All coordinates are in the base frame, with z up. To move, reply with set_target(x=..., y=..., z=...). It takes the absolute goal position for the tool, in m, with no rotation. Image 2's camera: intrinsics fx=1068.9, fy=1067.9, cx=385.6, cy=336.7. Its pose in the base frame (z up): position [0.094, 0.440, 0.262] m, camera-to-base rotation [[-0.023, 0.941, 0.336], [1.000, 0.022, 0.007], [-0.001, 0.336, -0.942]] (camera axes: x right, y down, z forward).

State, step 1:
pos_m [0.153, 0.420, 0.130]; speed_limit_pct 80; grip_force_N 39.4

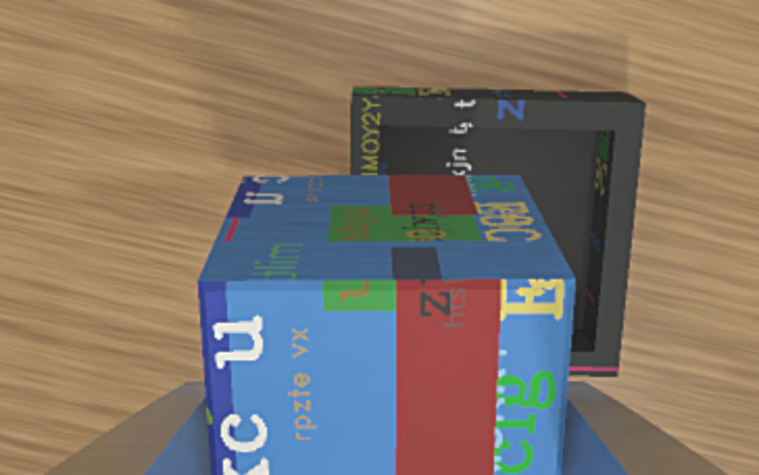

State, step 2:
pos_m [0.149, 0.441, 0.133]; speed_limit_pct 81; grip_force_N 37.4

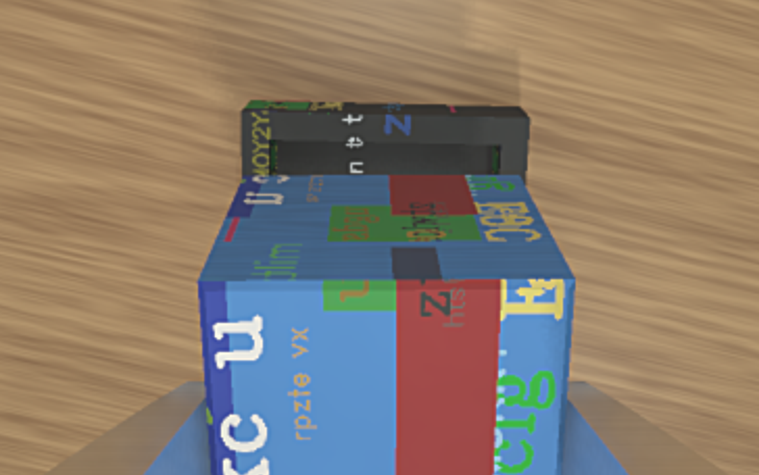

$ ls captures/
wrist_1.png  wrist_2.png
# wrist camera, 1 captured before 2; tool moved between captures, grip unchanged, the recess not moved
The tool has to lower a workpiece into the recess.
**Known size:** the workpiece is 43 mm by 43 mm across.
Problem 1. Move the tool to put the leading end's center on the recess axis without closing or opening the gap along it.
set_target(x=0.151, y=0.441, z=0.133)
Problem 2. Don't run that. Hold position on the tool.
set_target(x=0.149, y=0.441, z=0.133)
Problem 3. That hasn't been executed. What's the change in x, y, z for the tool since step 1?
[-0.004, 0.021, 0.003]
